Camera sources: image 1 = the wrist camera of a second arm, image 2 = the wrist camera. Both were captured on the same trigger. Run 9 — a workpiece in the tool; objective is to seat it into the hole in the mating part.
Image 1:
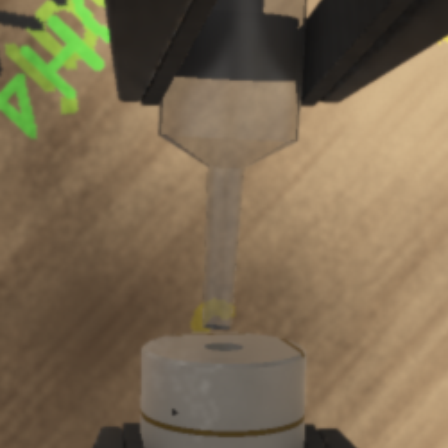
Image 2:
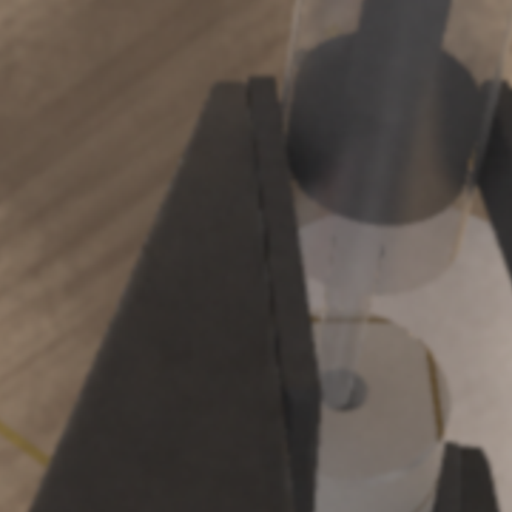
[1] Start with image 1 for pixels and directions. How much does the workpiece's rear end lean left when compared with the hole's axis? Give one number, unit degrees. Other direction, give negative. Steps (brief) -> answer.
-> Tip at (216, 327)
30 mm back along its center line: (233, 32)
If it were straight, that would be at (221, 31)
The difference has a component of 12.7 px right
At about 10.04 px/mm, that's 12.7 / 10.04 = 1.3 mm
Its rear end leans asin(1.3 / 30) = 2° that way, so its tip points left
So: -2
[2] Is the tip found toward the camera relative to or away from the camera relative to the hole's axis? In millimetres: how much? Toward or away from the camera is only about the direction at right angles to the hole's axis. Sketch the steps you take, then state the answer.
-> Image 1: tip at (216, 327), hole at (223, 346)
Image 2: tip at (329, 393), hole at (341, 389)
Let g be the gap along the axis, d the offset away from image 1's camera, and s the offset to the right in image 1
s ≈ -0.7 mm
In image 1 it looks 2.0 mm out along the axis: 0.98 g + 0.2 d = 2.0
In image 2 it looks -0.4 mm out along the axis: 0.62 g + 0.78 d - 0.05 s = -0.4
Solving: g = 2.6 mm, d = -2.6 mm
So: toward, 2.6 mm
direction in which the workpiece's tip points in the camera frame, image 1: [-0.05, 0.99, 0.13]
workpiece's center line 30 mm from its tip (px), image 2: (385, 109)
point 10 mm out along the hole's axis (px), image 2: (353, 305)
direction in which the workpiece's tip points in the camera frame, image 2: [-0.11, 0.81, 0.58]
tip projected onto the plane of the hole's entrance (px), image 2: (326, 414)
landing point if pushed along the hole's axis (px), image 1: (216, 351)
